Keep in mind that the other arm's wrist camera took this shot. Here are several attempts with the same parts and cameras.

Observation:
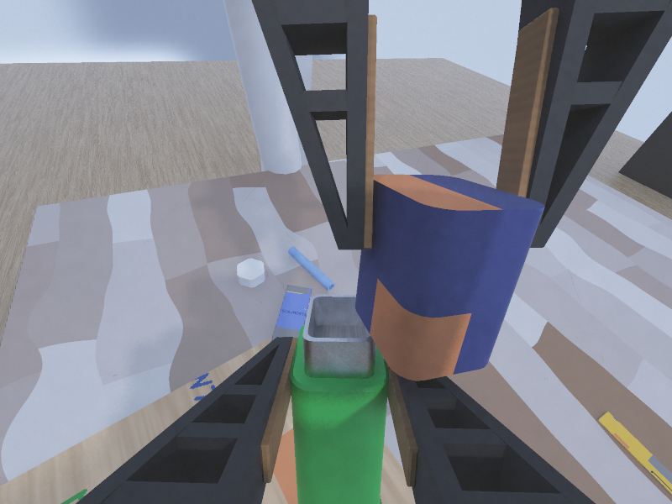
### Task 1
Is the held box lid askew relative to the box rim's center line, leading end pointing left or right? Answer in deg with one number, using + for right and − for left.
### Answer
-4
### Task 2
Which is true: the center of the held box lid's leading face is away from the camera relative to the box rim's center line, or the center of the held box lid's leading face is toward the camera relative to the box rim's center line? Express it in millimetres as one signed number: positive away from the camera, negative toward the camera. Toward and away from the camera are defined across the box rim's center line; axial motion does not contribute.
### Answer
-5.4
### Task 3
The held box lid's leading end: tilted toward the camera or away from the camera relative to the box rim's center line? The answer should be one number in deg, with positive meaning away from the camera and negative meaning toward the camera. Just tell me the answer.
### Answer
4
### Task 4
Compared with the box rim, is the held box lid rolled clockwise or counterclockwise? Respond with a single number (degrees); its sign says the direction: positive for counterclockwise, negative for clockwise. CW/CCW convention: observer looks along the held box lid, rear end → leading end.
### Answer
17
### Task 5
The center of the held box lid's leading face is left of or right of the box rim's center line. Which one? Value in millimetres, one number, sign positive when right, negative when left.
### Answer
14.9

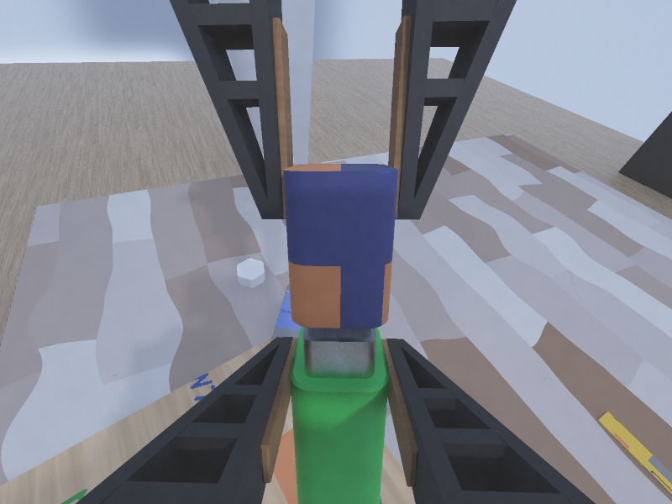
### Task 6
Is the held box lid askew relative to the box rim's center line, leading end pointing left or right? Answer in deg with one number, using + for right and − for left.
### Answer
0
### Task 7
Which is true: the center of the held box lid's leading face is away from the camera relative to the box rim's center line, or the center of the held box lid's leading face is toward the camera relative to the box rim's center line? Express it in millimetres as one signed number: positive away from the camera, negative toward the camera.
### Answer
0.0
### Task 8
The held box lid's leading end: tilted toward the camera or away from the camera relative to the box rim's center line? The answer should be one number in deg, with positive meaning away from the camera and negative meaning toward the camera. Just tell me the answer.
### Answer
0
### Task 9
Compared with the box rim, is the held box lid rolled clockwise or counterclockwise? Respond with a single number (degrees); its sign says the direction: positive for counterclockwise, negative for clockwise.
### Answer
0
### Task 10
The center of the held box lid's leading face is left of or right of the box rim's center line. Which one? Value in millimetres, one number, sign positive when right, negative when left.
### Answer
0.0

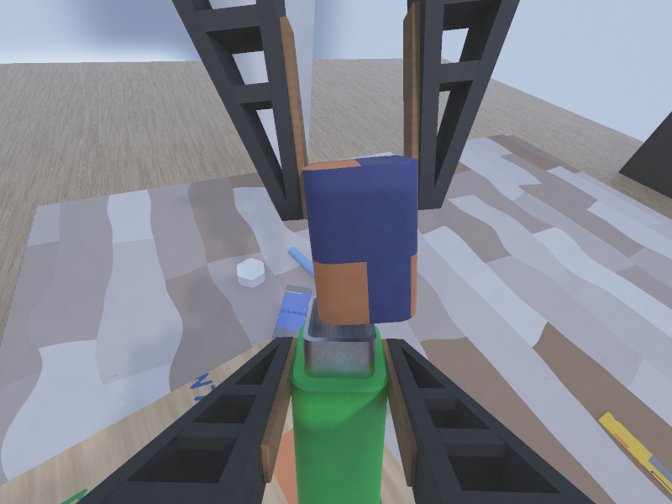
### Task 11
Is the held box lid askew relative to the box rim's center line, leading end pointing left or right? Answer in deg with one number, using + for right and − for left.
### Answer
5
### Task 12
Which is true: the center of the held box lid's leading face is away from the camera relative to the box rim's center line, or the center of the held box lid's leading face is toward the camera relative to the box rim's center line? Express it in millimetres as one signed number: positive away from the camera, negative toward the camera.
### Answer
0.5
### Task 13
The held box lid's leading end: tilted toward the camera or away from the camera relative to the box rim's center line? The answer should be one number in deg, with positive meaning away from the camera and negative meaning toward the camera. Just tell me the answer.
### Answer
1
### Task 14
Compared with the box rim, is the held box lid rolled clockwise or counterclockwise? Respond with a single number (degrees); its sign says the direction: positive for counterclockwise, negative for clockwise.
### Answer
0
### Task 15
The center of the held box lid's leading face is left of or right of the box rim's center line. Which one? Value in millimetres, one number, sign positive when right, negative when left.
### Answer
5.0

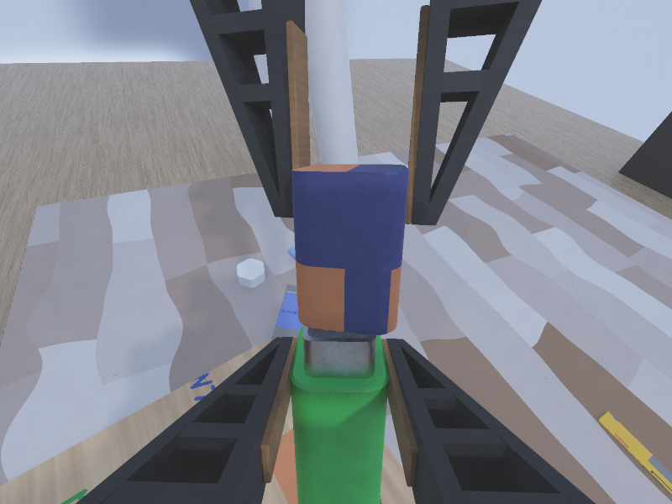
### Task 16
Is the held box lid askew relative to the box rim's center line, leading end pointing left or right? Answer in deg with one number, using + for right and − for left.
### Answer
0
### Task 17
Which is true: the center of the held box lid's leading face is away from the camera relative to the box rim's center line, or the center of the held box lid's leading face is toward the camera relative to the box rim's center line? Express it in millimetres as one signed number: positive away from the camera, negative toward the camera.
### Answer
-1.1
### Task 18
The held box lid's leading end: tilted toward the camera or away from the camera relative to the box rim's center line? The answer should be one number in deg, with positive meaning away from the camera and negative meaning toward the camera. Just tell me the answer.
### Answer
0
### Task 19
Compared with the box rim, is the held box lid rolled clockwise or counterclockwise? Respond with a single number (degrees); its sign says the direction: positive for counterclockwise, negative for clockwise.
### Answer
-9
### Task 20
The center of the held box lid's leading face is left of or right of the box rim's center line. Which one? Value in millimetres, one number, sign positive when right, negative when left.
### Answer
2.5
